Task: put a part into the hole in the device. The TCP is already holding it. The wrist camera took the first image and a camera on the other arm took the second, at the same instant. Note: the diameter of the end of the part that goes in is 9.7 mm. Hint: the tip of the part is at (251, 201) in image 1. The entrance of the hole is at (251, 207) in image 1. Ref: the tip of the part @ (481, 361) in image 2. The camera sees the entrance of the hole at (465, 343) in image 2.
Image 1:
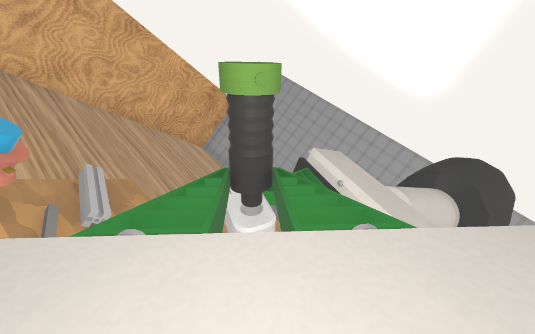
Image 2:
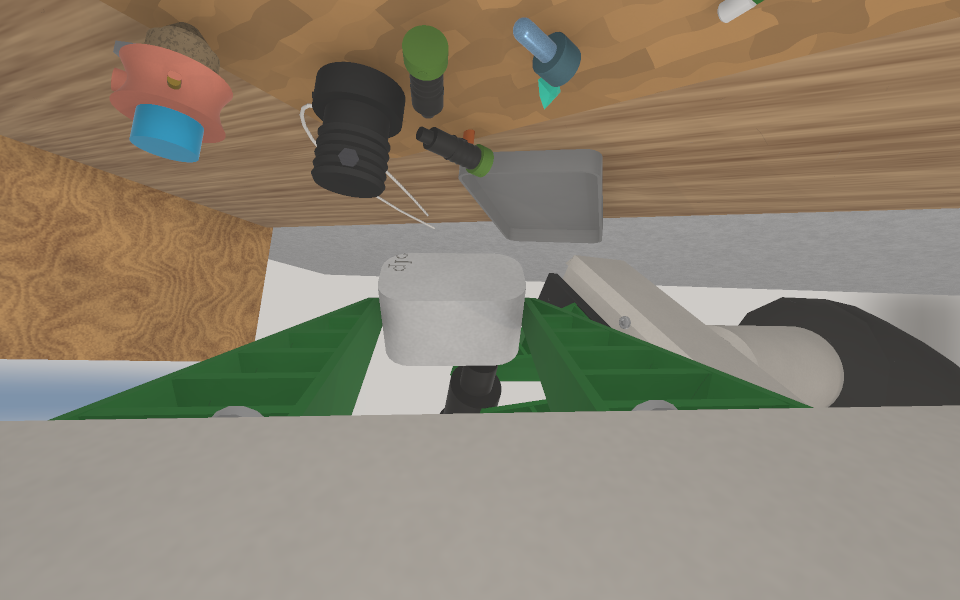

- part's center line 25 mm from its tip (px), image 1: (251, 151)
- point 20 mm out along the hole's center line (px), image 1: (251, 174)
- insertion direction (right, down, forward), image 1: [-0.03, 0.83, 0.56]
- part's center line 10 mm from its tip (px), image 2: (475, 387)
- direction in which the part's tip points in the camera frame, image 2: [0.18, -0.83, -0.53]
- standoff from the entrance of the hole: 8.3 mm
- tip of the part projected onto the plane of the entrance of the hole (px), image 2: (482, 340)
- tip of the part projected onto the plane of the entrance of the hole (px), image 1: (251, 214)
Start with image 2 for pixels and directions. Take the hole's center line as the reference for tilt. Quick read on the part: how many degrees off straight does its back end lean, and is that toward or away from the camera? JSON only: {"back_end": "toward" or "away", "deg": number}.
{"back_end": "toward", "deg": 3}
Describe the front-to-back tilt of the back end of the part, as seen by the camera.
Leaning toward the camera
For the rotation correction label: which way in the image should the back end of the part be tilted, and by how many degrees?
Right, 8°
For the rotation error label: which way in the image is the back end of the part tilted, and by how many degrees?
Left, 8°
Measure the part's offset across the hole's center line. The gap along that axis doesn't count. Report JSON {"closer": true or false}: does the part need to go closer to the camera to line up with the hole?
{"closer": true}
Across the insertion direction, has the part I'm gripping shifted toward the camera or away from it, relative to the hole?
It has shifted away from the camera.
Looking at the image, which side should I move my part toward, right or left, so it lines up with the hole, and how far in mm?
Left, 4.7 mm
